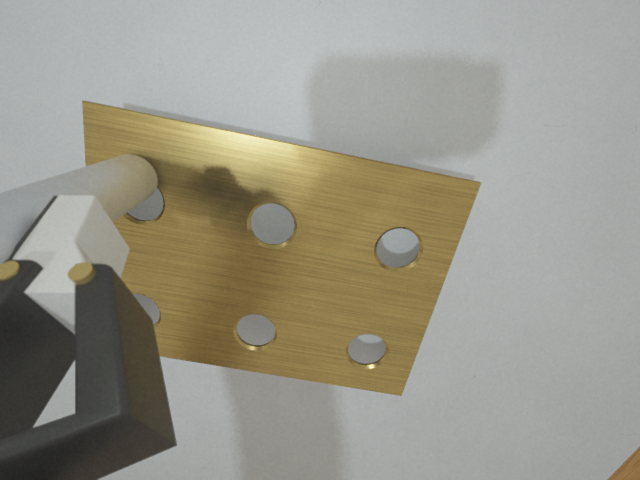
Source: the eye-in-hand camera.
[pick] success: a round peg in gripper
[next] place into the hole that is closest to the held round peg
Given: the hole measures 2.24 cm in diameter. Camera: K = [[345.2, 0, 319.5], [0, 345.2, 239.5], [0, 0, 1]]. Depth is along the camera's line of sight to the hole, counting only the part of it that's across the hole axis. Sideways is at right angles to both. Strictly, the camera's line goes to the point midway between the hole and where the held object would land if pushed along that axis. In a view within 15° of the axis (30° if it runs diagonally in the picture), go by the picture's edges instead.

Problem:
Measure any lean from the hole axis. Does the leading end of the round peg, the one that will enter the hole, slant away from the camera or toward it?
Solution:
away
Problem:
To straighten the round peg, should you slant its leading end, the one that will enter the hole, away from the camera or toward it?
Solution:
toward
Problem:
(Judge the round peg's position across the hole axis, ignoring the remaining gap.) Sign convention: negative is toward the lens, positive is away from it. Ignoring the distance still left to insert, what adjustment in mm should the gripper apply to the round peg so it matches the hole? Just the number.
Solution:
5.2
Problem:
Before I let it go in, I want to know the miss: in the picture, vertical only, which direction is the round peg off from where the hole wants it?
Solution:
Up
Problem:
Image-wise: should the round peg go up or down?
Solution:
Down
